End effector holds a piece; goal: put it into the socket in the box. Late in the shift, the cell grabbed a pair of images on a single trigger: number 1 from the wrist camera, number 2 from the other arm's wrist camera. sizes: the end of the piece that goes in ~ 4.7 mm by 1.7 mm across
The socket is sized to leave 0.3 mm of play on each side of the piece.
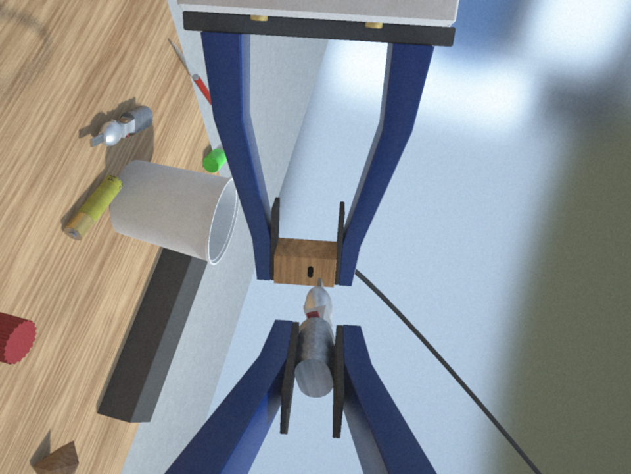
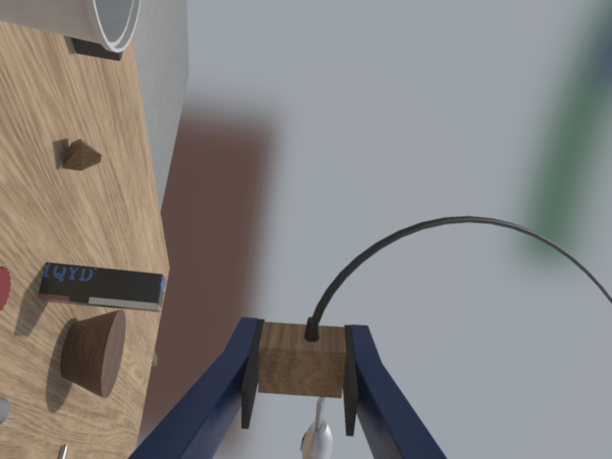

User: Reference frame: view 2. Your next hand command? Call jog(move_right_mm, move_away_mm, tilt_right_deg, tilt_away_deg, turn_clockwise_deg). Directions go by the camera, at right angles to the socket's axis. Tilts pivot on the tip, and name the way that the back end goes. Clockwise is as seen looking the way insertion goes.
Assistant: jog(-4.3, -0.9, 0, 5, 19)

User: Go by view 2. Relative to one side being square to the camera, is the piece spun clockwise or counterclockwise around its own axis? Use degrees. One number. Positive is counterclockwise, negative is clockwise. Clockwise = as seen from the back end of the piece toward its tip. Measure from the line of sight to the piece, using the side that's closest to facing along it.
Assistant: 15.8

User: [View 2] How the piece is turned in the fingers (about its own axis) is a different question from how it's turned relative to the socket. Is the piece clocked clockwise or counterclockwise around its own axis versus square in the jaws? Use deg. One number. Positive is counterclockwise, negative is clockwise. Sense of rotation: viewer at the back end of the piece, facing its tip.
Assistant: 19.0

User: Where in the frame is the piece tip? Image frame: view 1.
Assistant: (320, 283)

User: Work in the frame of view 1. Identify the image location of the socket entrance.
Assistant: (310, 271)

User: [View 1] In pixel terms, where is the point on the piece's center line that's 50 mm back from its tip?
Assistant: (315, 361)

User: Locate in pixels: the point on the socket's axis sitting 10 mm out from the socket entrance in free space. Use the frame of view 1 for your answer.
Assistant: (308, 285)

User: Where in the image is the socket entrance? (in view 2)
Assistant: (308, 381)

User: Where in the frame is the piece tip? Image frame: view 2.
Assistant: (321, 398)

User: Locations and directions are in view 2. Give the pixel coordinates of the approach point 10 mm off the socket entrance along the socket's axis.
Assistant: (306, 408)

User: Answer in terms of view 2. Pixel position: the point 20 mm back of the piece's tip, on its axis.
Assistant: (316, 452)

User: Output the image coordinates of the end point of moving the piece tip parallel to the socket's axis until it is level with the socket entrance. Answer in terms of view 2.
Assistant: (322, 381)

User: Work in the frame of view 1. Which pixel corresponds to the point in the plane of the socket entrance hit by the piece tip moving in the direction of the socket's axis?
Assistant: (321, 274)
